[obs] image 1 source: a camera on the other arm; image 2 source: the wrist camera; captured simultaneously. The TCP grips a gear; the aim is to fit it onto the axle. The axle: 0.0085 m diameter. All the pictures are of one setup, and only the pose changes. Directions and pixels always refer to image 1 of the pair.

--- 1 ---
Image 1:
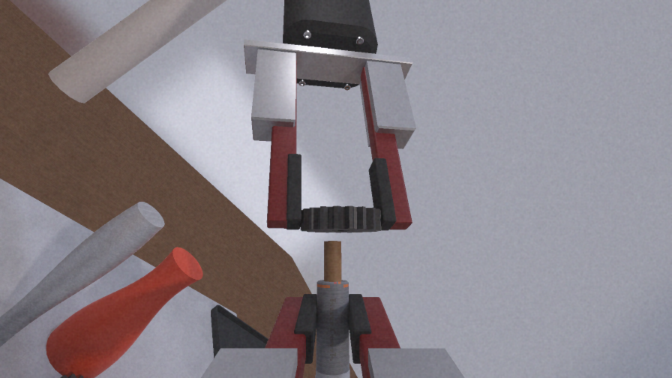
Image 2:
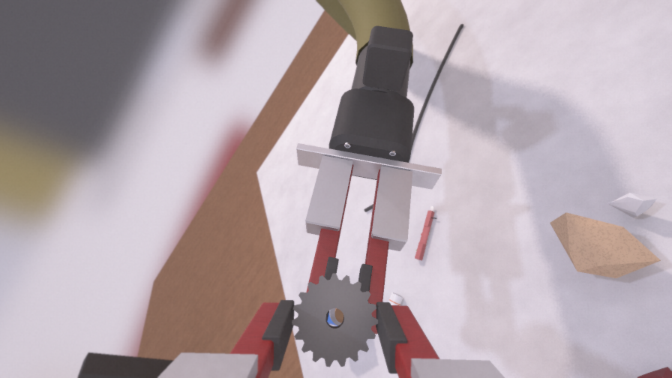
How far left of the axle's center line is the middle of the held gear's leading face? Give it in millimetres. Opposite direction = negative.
-3.9
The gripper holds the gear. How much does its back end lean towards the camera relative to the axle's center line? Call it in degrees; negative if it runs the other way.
0

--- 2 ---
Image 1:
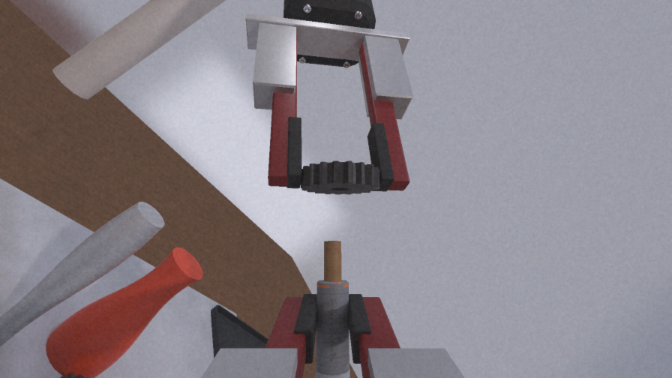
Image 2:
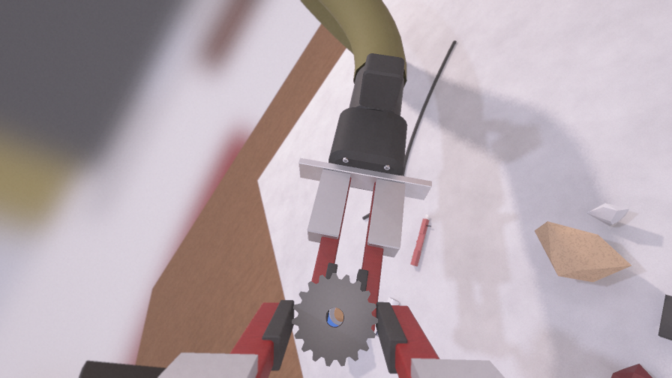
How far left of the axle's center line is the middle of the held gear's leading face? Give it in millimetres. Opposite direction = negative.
-3.7
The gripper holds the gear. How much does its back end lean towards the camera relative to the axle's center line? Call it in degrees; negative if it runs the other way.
2

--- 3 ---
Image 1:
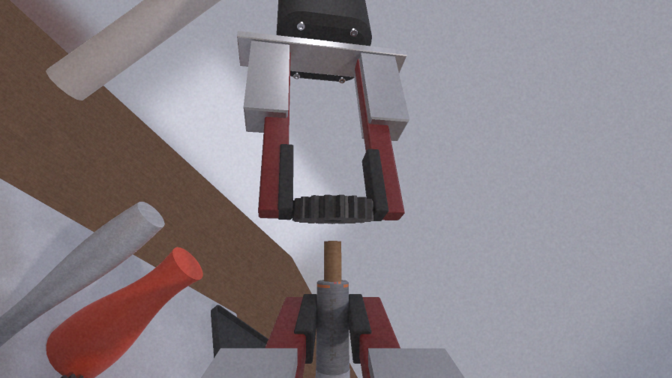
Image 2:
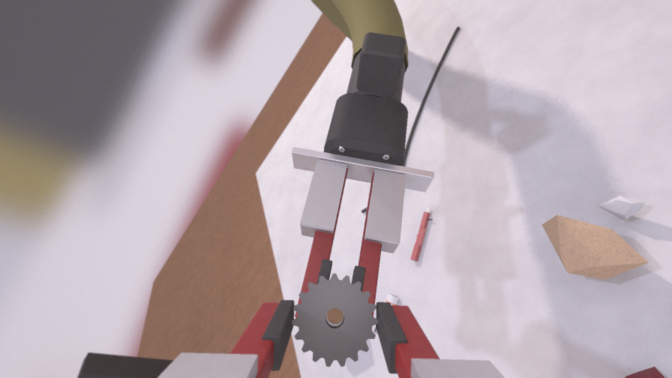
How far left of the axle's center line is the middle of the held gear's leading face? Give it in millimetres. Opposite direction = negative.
0.0
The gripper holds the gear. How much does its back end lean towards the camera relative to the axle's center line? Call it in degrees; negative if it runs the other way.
0

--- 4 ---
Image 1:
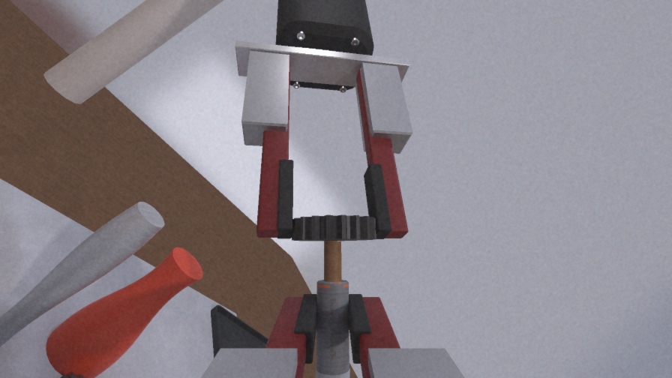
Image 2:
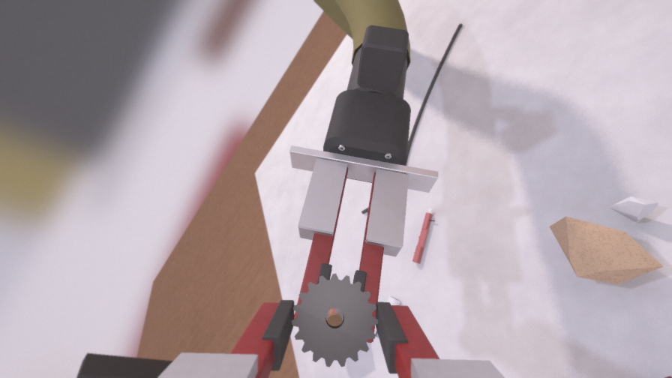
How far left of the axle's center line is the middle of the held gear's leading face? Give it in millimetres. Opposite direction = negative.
-0.6
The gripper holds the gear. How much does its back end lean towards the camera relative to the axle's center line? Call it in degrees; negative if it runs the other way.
0

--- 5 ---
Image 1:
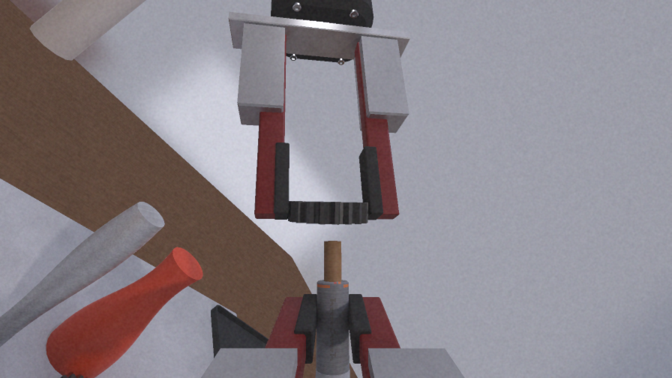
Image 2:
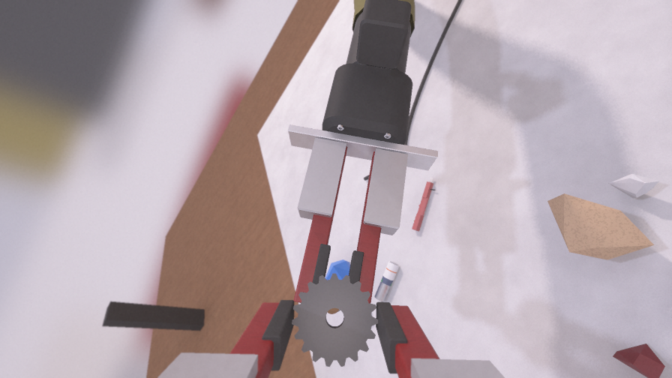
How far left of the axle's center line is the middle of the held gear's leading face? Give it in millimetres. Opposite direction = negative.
2.4
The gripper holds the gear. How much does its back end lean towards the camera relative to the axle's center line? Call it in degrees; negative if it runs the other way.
9

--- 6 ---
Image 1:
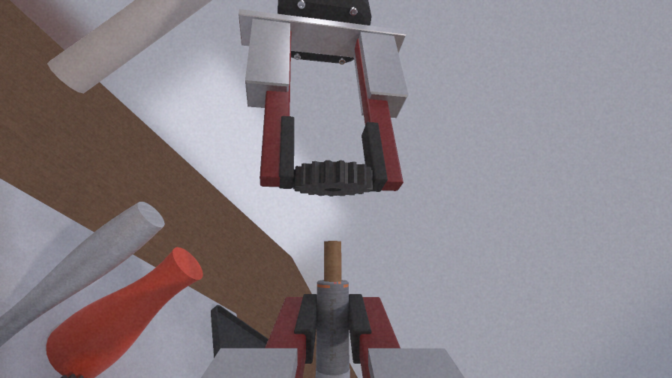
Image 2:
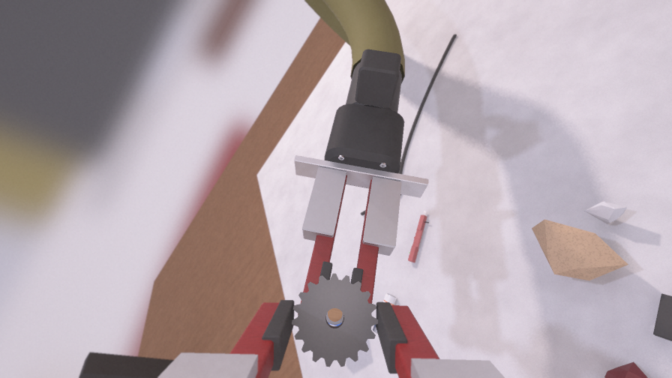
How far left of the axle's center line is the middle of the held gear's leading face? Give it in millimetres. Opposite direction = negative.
0.0
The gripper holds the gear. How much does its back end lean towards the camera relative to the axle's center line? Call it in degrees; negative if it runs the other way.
0
